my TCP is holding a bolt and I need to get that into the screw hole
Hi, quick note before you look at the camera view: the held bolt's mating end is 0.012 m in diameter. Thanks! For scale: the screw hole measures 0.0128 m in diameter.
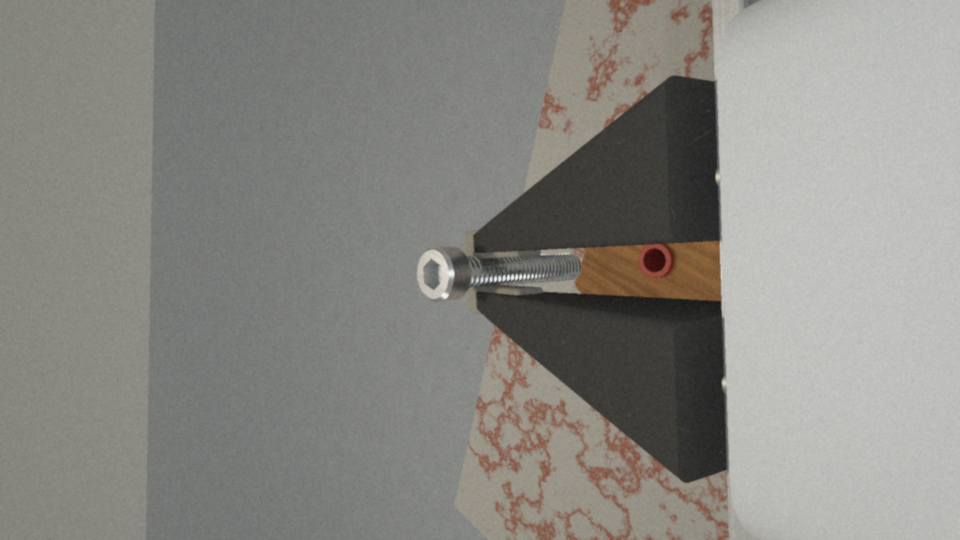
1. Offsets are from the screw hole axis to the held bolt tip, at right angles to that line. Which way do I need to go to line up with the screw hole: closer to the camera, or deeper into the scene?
Closer to the camera.
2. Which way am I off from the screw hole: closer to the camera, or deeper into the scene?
Deeper into the scene.
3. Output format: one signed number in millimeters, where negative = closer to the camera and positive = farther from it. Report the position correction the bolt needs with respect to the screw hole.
-4.5
